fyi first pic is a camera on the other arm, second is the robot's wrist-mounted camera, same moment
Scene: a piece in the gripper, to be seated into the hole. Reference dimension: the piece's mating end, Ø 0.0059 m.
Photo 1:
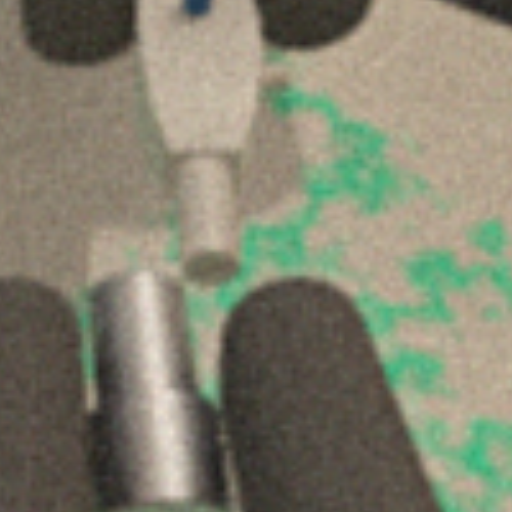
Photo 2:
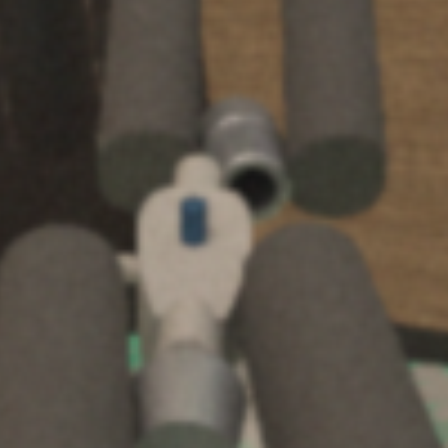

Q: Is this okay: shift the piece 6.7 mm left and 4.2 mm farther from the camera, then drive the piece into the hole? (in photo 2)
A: No. That move goes the wrong way. Tilt the piece's rear end 6° right and 5° closer to the camera, pivoting on its tip. Shift the piece 6.7 mm right and 4.2 mm farther from the camera. Then slide it straight in.

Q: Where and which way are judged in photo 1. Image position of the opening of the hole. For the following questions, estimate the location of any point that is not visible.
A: [134, 295]

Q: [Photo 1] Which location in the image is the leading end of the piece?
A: [211, 269]

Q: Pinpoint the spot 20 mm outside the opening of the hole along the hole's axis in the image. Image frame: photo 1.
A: [114, 130]

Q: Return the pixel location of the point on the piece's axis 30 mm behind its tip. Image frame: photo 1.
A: [193, 52]

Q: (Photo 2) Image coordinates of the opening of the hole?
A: [252, 189]

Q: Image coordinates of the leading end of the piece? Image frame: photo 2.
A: [198, 174]

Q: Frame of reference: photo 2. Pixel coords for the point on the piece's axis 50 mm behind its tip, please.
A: [187, 387]

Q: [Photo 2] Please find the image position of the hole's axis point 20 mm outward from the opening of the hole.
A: [269, 244]

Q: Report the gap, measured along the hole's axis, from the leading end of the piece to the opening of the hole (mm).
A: 0.9 mm

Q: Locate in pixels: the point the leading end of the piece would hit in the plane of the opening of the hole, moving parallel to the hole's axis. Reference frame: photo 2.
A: [198, 172]

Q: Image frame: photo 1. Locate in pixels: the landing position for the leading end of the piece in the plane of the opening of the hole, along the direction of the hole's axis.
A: [212, 277]
